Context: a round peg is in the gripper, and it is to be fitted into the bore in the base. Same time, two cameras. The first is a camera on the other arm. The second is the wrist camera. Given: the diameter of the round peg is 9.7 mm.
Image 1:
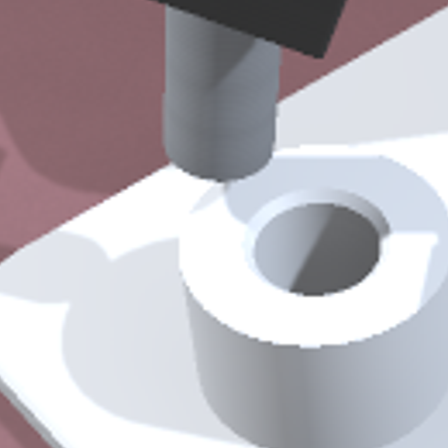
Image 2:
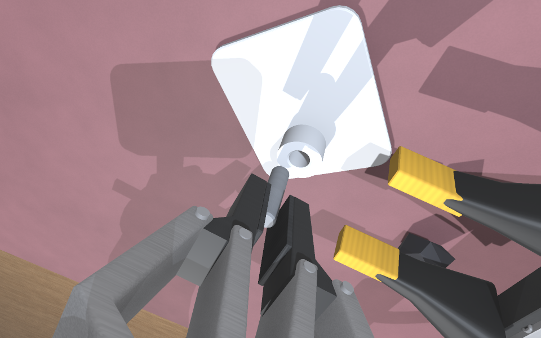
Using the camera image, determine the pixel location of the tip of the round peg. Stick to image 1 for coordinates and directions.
(219, 150)
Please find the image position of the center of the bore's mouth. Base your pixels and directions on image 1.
(316, 241)
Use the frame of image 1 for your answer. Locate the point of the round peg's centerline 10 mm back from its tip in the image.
(222, 64)
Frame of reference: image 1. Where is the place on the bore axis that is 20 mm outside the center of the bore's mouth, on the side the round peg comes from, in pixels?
(302, 67)
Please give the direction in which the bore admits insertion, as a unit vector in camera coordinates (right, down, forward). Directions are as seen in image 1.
[0.04, 0.66, 0.75]
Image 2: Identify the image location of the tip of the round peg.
(280, 172)
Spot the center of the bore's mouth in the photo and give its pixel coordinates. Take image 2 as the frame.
(299, 160)
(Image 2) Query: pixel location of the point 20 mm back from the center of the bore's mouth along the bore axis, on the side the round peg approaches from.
(291, 186)
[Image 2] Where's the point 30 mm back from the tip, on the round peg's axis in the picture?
(268, 209)
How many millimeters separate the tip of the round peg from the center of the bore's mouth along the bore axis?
5.0 mm
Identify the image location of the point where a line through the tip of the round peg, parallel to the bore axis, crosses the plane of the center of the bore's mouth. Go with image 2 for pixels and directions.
(282, 166)
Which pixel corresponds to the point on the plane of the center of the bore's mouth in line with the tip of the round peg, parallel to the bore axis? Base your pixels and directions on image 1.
(224, 190)
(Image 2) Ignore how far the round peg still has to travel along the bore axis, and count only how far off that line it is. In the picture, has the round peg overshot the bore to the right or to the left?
It has overshot to the left.
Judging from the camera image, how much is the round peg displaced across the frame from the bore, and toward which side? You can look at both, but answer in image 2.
7.3 mm toward the left
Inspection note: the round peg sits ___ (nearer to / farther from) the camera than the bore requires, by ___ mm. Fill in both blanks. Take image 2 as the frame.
Farther from, 7.8 mm
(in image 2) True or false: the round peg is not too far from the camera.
False
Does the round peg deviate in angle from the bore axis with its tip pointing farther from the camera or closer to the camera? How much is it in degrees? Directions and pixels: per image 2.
farther, 7°
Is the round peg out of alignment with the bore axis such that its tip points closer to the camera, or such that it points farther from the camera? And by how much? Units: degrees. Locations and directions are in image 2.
farther, 7°
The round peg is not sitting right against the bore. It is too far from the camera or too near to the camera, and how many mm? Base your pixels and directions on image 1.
Too far from the camera, by 7.4 mm.
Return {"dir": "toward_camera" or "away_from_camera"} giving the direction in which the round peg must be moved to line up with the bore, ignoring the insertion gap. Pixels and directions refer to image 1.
{"dir": "toward_camera"}
